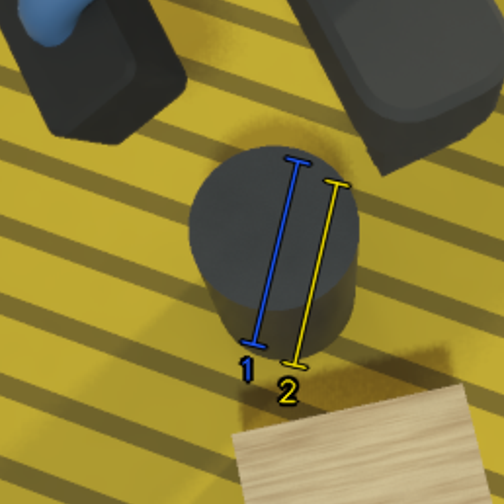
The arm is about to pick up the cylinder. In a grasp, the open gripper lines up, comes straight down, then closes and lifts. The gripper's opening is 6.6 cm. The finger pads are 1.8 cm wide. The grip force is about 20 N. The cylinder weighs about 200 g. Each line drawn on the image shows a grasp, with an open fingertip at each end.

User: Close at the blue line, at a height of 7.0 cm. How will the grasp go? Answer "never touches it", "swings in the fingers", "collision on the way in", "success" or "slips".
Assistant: success
